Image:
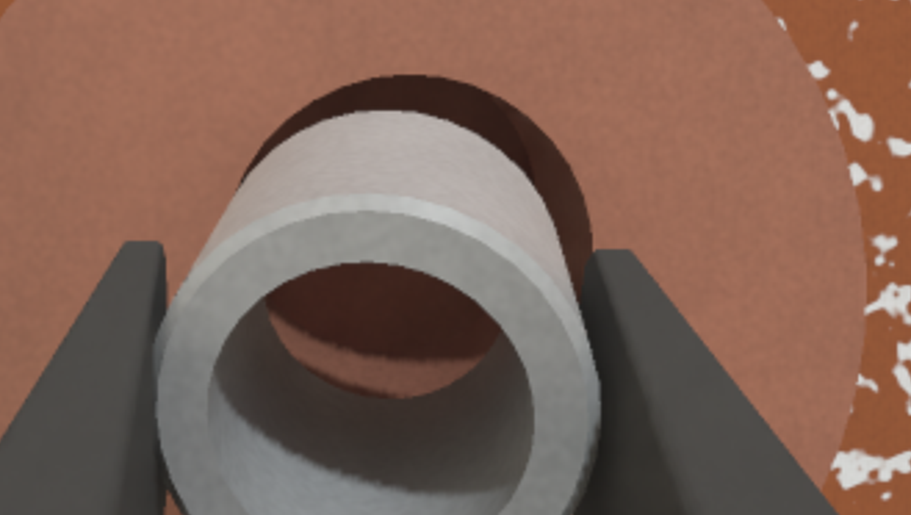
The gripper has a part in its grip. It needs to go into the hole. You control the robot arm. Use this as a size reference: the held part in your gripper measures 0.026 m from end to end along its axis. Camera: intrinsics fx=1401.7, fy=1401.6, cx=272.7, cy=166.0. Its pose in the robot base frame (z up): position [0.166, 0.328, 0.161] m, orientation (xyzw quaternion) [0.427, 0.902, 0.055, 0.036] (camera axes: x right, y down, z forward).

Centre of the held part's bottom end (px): (386, 281)
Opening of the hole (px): (407, 259)
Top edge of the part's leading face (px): (387, 110)
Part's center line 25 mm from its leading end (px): (369, 414)
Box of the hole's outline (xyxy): [223, 74, 592, 437]
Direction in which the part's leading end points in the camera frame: [0.12, -0.22, 0.97]
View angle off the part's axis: 17.7°
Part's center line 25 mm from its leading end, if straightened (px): (413, 375)
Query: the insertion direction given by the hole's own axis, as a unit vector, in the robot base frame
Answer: [0.00, 0.00, -1.00]
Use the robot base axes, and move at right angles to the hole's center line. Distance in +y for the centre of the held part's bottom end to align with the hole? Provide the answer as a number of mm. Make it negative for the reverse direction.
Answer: 1.3
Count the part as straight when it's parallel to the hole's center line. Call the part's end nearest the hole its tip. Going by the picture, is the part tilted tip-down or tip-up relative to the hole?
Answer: tip-up
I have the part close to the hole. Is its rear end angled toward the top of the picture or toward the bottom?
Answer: Bottom
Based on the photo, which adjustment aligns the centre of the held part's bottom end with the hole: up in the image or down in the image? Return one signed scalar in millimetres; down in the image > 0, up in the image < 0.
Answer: -0.4
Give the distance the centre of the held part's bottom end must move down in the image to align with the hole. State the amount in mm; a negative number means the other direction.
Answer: -0.4
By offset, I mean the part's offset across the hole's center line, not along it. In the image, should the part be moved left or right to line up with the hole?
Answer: Right
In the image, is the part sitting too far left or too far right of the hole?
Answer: Left
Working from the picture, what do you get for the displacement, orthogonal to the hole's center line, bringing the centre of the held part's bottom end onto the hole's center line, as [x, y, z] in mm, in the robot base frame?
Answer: [-1.7, 1.3, 0.0]
